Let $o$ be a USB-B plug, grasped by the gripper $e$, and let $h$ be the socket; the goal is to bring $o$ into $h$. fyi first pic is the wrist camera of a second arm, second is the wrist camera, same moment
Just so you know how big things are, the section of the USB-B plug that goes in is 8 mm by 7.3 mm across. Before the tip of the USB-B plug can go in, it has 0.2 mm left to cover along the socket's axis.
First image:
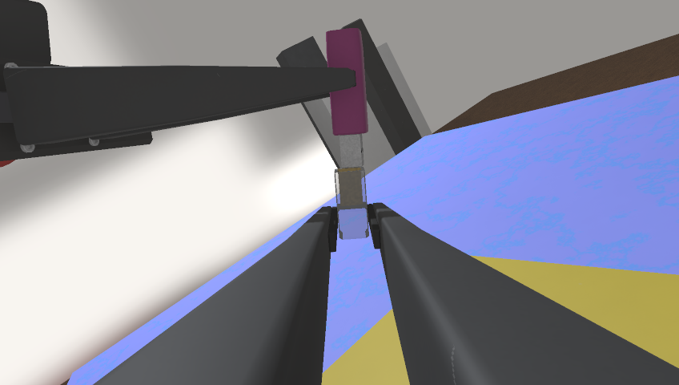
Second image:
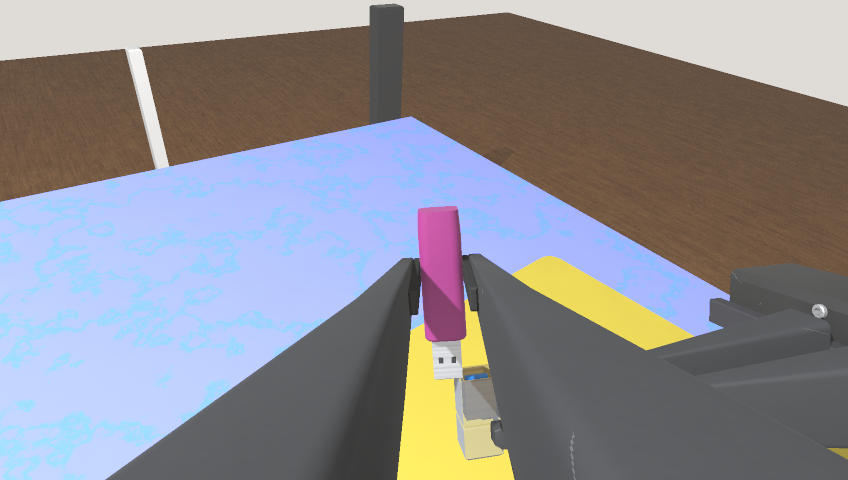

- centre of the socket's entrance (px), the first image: x=349, y=169
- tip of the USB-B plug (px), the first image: x=353, y=166
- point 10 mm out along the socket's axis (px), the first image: x=347, y=141
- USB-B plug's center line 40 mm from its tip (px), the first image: x=345, y=54
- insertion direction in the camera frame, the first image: [0.08, 0.98, 0.17]
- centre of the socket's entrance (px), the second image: x=476, y=373
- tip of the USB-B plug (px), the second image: x=448, y=373
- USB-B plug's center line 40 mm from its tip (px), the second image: x=439, y=236
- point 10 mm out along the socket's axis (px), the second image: x=474, y=339
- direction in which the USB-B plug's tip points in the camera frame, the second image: [0.07, 0.98, 0.17]
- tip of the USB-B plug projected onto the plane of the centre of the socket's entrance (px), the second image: x=448, y=374
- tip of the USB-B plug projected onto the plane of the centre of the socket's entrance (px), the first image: x=353, y=166

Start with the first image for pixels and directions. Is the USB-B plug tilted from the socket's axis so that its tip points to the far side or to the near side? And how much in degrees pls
0°

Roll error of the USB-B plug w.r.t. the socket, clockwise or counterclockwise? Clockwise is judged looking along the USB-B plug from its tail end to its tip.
clockwise

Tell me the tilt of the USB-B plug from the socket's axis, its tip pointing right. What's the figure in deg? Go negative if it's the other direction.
0

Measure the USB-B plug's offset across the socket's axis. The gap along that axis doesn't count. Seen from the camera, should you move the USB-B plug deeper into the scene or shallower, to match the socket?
Shallower

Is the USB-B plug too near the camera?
No
